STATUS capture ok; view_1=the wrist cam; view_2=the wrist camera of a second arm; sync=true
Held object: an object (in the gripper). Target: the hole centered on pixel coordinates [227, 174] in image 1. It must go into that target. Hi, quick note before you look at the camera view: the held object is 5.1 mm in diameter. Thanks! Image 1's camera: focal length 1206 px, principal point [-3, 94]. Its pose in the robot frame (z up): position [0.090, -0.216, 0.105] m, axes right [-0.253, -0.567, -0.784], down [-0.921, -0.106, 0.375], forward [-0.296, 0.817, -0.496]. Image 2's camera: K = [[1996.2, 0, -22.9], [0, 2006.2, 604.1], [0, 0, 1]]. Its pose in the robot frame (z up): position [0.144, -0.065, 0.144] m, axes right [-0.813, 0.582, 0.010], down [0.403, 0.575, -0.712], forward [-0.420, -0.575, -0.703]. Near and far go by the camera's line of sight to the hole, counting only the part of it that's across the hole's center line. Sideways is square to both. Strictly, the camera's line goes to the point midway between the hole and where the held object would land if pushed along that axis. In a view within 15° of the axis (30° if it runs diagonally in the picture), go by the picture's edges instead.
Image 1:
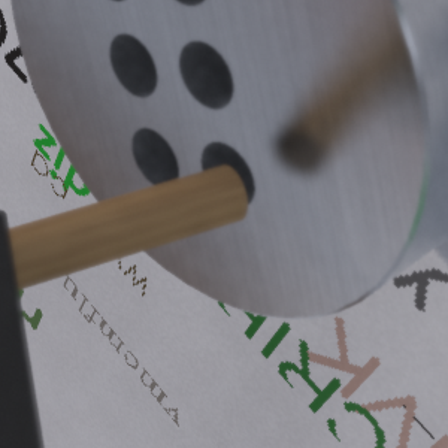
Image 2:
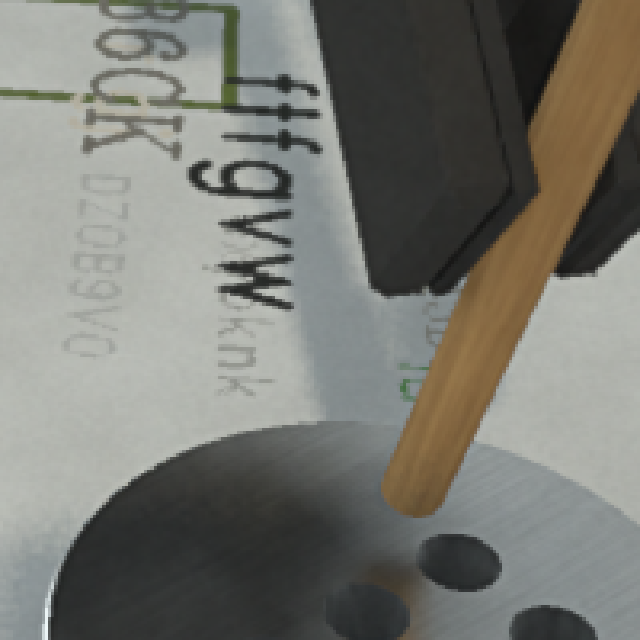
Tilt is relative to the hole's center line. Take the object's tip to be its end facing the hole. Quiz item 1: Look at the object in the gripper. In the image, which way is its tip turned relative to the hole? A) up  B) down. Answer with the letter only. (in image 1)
B

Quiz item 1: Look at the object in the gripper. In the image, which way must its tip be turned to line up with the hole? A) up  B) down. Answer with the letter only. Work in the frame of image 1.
A

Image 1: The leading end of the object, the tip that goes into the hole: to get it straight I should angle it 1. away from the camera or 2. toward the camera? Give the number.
1

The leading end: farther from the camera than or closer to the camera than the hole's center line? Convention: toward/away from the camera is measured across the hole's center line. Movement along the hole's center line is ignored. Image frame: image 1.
closer

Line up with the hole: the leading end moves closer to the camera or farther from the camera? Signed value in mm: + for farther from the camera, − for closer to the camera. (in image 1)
5.0

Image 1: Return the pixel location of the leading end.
[231, 192]

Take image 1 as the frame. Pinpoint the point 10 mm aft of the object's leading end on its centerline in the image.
[132, 223]

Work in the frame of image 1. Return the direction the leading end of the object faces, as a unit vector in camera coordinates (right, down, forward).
[0.92, -0.24, 0.31]

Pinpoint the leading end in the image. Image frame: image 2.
[412, 490]

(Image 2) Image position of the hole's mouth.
[459, 561]

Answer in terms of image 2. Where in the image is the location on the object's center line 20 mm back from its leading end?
[482, 334]

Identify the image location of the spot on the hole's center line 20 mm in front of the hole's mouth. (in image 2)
[508, 362]

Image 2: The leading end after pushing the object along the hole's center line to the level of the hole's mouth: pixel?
[403, 532]

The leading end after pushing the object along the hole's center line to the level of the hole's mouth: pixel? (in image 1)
[265, 172]
